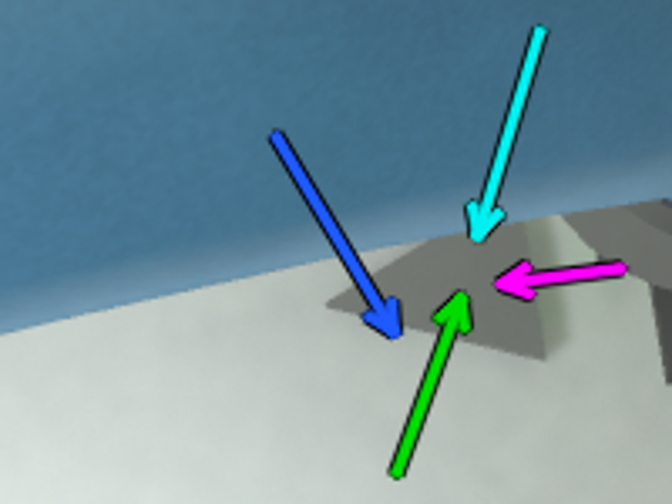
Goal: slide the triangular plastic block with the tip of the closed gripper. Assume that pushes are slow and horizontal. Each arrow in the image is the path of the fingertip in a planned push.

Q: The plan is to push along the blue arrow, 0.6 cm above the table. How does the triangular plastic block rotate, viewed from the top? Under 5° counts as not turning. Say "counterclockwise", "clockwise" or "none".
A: counterclockwise
